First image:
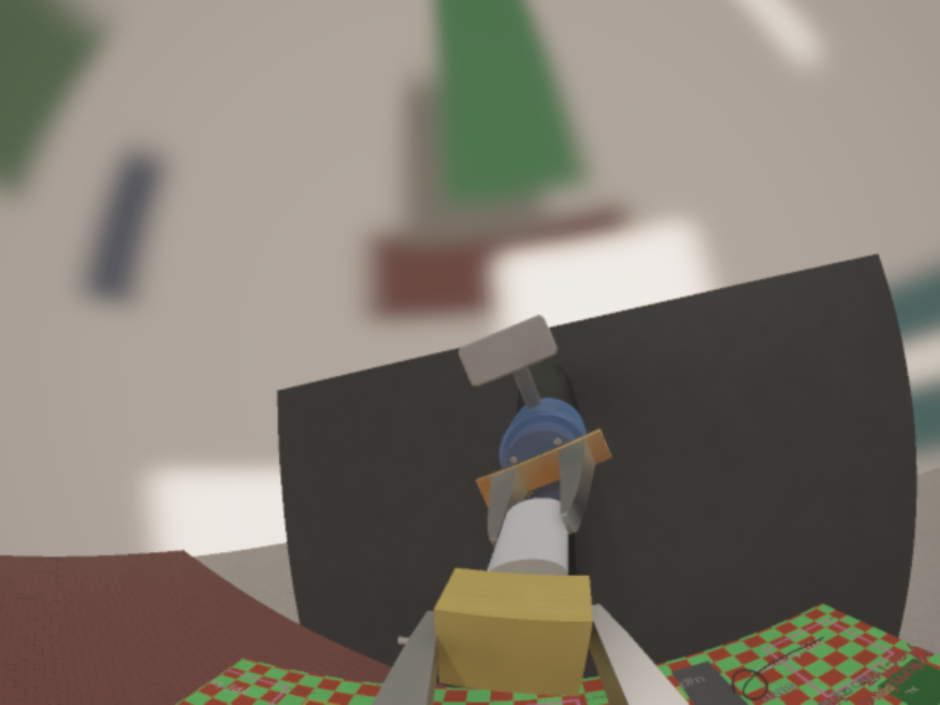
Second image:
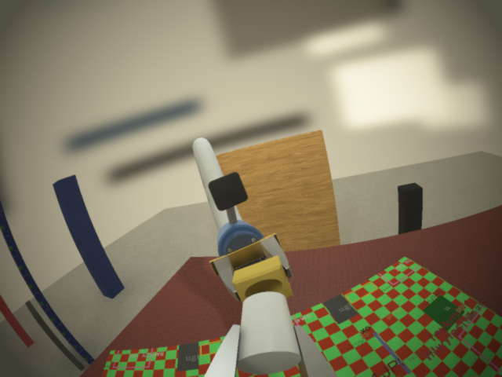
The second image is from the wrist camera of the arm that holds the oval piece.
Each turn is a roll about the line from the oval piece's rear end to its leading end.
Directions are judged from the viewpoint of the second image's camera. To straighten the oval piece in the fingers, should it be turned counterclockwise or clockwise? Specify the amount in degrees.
12.6° clockwise
